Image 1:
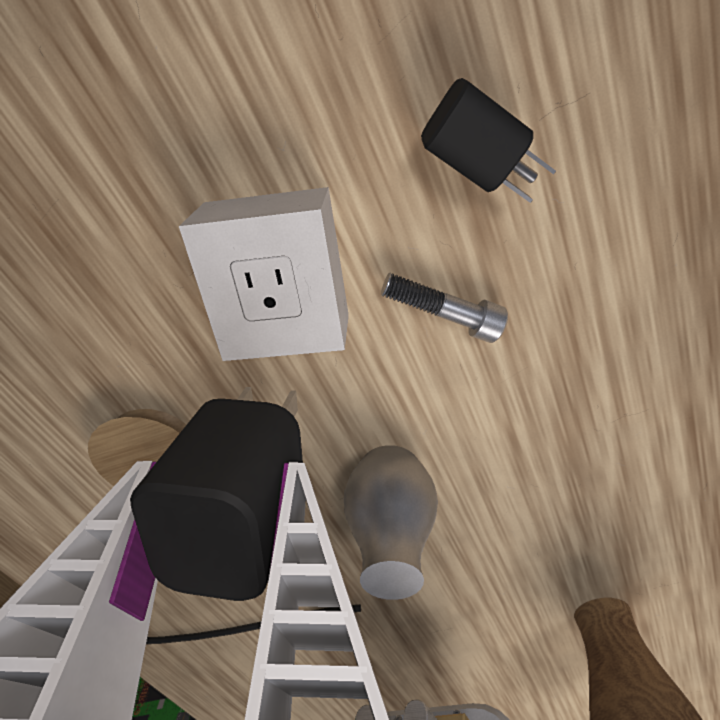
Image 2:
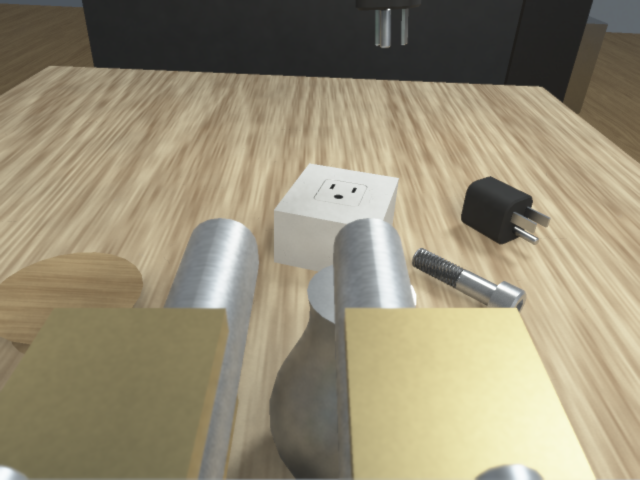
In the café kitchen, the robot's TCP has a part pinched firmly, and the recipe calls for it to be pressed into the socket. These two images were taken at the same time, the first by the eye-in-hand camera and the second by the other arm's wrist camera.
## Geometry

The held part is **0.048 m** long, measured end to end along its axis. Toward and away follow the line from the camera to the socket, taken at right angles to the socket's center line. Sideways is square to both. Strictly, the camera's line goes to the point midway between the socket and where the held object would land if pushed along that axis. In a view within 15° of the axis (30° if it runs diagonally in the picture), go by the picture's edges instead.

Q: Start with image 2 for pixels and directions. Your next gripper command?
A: Swing the part's back end 6 degrees right and 7 degrees towards the camera, pivoting on its leading end. Roll it 6 degrees counterclockwise, as seen from its back end. Shift the part 17.5 mm left and 4.8 mm away from the camera. Then guide it straight in.
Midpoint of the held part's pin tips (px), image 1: x=274, y=413
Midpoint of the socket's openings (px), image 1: x=266, y=289
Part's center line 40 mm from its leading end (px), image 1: x=214, y=519
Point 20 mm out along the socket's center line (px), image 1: x=256, y=312
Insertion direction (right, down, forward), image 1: [0.04, -0.54, 0.84]
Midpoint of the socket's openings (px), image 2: x=341, y=192
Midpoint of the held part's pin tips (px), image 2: x=388, y=45
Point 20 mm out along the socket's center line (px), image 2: x=343, y=159
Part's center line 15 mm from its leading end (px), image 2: x=388, y=11
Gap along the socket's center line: 82.0 mm
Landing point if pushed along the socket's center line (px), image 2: x=371, y=198
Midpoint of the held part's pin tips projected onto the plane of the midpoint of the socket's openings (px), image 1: x=309, y=288

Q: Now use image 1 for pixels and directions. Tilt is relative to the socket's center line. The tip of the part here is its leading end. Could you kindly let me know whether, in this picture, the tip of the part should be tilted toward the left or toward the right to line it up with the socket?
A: The tip should be tilted toward the left.
